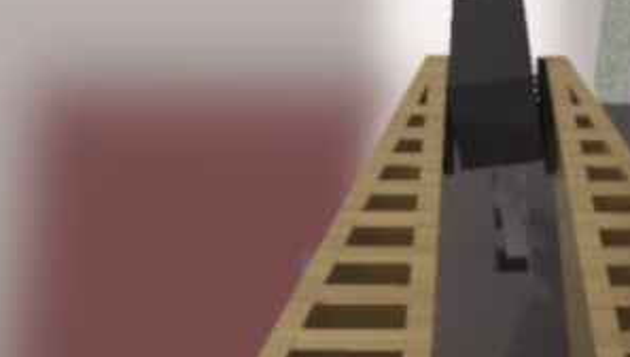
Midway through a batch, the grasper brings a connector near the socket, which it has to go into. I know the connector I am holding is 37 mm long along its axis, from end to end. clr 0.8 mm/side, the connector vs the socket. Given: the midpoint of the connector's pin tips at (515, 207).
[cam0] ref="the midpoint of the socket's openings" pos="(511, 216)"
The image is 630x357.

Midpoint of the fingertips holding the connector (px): (496, 66)
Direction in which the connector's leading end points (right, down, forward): [0.15, 0.89, 0.42]
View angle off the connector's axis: 53.7°
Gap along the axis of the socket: 6.9 mm
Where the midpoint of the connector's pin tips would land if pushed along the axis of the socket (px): (514, 237)
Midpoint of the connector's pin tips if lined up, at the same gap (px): (512, 187)
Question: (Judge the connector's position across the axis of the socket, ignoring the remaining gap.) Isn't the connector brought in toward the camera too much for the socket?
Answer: Yes
